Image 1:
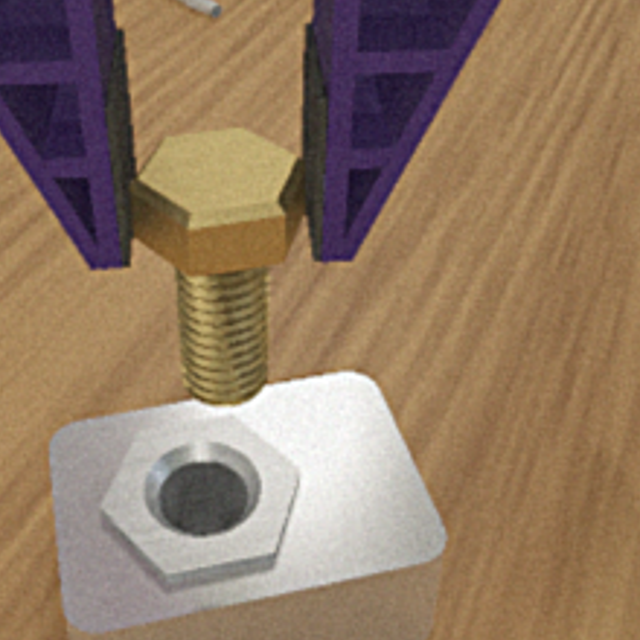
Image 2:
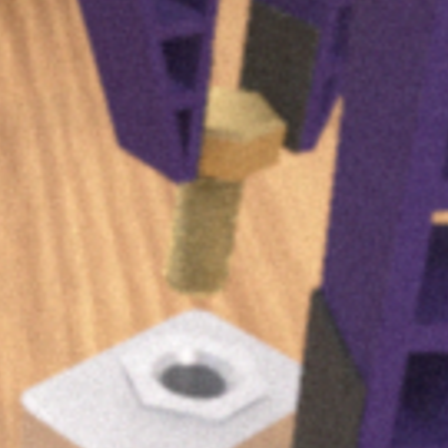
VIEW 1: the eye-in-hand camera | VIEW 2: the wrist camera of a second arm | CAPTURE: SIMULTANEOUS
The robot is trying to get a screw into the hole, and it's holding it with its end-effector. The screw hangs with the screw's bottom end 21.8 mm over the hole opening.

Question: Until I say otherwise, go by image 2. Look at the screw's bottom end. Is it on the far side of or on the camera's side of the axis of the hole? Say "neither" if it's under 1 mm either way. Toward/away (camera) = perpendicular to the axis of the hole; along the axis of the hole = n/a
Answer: camera's side
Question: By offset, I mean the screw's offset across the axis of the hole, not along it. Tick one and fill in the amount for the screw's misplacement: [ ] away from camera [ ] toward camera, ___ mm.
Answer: Toward camera, 2.7 mm
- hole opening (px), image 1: (202, 487)
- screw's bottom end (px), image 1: (225, 378)
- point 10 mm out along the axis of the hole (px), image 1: (200, 440)
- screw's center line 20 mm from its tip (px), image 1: (221, 261)
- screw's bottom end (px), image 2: (195, 282)
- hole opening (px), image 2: (194, 373)
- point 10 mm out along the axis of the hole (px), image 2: (202, 331)
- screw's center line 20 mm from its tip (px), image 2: (210, 183)
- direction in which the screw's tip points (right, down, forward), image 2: [-0.05, 0.76, 0.65]
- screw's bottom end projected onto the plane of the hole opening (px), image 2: (179, 379)
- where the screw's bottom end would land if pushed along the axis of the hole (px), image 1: (228, 485)
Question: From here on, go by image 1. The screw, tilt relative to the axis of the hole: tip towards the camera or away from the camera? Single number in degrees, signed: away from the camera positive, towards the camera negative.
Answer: 0
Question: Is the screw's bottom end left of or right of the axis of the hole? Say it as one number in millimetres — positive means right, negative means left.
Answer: 3.8
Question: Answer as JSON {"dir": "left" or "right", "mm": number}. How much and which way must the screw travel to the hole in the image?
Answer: {"dir": "left", "mm": 3.8}
